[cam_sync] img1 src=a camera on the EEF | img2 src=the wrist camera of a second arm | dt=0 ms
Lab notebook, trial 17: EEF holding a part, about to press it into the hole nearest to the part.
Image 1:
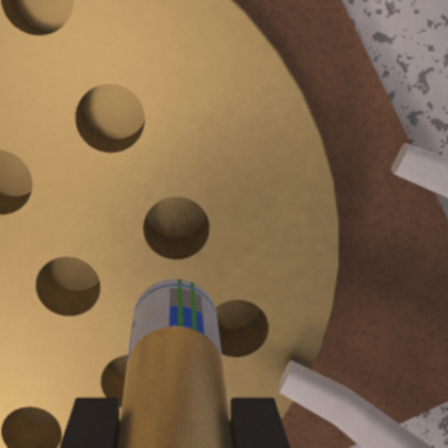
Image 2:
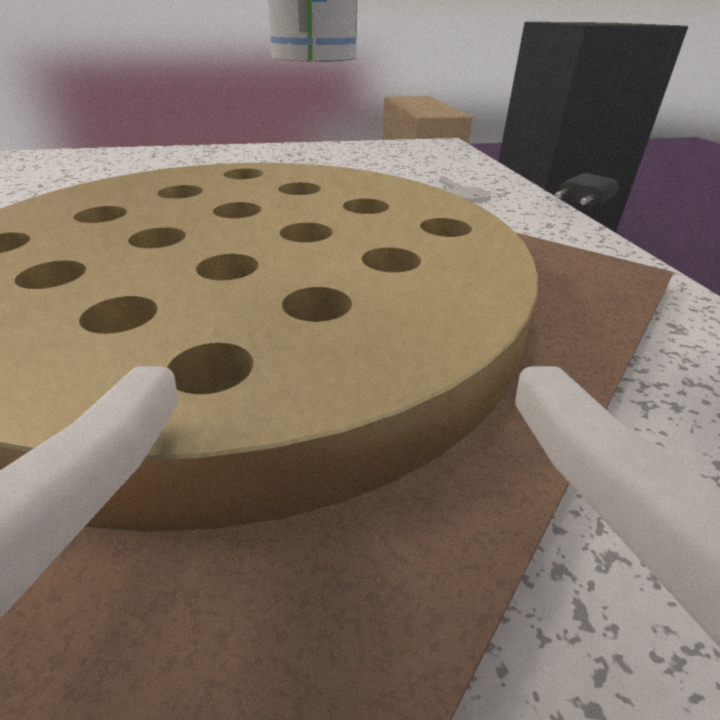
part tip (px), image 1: [174, 316]
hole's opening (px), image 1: [176, 228]
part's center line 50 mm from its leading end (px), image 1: [174, 440]
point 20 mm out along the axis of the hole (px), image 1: [176, 249]
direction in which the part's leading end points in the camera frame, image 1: [0.00, -0.29, 0.96]
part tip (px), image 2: [314, 58]
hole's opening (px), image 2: [317, 303]
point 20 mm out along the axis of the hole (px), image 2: [315, 246]
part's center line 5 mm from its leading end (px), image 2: [313, 34]
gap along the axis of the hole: 69.3 mm
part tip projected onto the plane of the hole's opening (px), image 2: [320, 301]
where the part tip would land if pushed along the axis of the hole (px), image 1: [174, 225]
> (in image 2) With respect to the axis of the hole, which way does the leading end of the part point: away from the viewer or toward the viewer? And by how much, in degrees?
0°
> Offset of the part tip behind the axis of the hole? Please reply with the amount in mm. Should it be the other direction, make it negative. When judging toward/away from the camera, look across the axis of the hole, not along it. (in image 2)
0.9
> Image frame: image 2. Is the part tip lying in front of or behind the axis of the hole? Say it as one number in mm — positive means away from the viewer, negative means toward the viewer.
0.9
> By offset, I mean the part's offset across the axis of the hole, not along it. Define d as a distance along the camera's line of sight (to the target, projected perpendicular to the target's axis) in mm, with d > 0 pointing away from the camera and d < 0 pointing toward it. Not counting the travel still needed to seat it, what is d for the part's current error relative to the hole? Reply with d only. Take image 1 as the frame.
-1.3
